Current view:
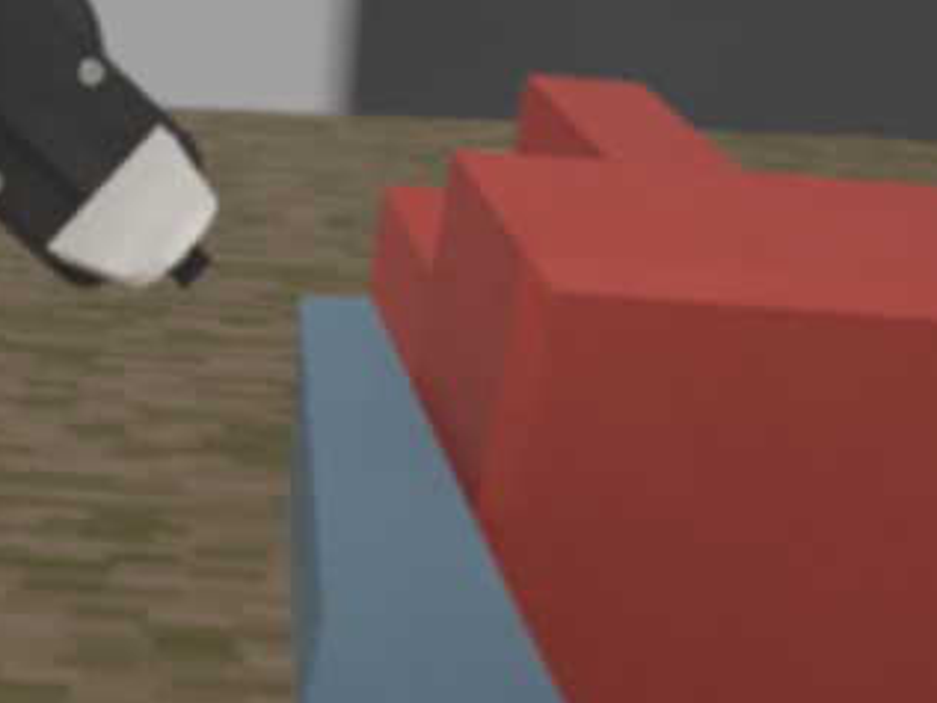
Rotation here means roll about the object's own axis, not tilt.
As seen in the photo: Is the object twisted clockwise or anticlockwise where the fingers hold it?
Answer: Clockwise
